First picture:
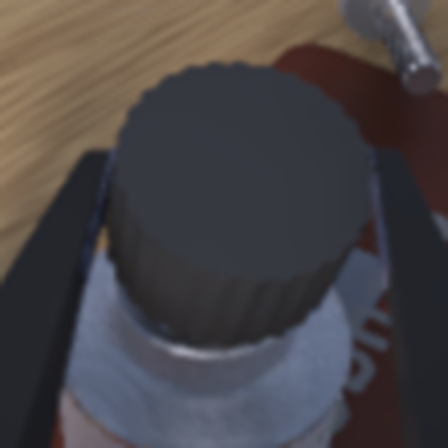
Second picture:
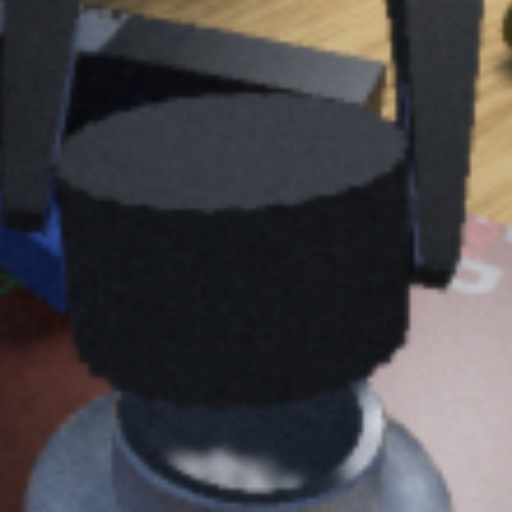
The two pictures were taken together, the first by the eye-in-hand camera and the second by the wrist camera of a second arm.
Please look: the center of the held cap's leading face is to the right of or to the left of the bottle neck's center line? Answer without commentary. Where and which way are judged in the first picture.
Right
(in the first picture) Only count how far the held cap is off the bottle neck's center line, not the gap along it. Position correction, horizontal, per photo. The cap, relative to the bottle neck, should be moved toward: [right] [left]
Left
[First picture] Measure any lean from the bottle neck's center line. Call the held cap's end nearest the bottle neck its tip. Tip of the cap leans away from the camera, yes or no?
Yes
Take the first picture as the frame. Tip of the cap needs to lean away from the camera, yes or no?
No
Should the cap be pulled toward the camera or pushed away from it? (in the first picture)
pushed
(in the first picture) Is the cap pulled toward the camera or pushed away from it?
pulled
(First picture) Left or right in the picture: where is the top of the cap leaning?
Right
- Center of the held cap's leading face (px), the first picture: [222, 238]
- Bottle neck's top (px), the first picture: [207, 277]
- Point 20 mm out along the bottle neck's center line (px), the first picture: [213, 206]
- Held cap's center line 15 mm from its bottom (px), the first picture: [236, 196]
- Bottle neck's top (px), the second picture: [250, 411]
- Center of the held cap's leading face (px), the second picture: [241, 326]
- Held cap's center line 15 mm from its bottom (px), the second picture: [234, 221]
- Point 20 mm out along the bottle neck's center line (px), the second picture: [260, 293]
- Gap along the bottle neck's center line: 13.3 mm
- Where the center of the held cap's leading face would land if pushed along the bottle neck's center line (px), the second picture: [235, 403]
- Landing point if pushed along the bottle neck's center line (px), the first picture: [218, 284]
